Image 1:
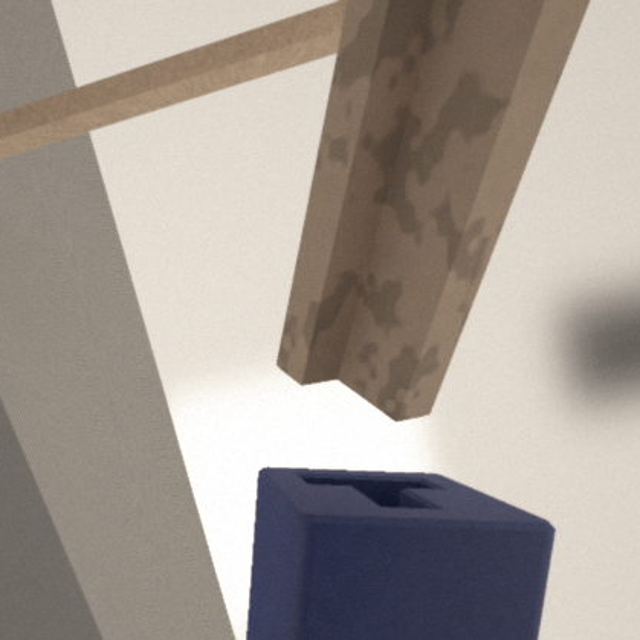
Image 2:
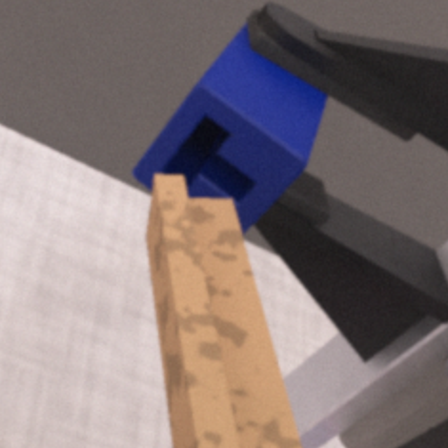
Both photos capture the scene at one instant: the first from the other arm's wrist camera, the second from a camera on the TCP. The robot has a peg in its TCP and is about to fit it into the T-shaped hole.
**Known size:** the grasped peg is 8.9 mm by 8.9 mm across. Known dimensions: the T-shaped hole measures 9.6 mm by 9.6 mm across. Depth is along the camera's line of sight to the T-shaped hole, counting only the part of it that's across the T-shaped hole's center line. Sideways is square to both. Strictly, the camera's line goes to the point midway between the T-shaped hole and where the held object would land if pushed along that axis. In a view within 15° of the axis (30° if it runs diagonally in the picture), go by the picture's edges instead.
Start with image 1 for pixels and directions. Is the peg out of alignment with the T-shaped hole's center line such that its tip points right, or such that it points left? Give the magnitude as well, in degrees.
left, 10 degrees

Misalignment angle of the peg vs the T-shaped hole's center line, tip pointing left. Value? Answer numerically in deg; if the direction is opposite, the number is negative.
10

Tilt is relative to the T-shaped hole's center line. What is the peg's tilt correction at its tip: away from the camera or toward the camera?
The tip needs 24° toward the camera.

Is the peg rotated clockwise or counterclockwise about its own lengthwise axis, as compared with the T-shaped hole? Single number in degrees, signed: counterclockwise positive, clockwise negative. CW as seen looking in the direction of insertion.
26
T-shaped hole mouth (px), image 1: [382, 489]
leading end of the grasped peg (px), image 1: [365, 389]
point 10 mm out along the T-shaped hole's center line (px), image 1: [398, 345]
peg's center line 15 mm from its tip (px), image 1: [439, 143]
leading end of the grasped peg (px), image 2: [189, 205]
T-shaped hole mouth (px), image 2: [214, 170]
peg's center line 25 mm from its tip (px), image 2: [228, 394]
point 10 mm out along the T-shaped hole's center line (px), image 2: [193, 207]
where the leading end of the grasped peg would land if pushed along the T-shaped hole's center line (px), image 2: [204, 180]
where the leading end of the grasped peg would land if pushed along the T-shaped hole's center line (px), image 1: [355, 488]
